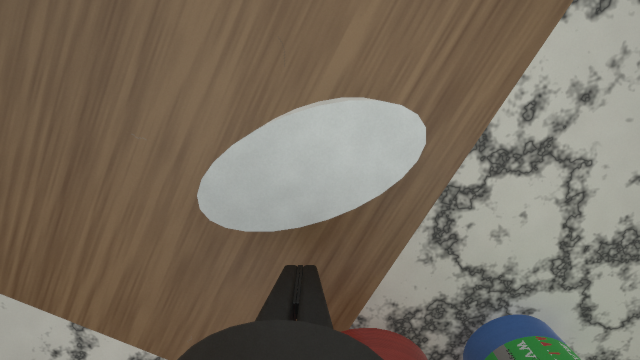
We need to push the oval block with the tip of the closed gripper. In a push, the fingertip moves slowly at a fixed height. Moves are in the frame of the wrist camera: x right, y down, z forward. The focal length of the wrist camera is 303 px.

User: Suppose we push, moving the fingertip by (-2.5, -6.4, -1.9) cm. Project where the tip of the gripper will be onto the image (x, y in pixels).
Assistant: (234, 127)

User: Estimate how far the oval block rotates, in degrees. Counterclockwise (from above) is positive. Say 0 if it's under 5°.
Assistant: -50

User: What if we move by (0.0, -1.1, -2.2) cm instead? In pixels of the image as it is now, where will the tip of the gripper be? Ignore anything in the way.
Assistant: (297, 262)

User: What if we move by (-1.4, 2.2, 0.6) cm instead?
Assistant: (272, 315)

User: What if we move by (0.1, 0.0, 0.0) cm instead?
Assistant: (302, 273)

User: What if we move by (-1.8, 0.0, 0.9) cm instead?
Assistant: (264, 267)
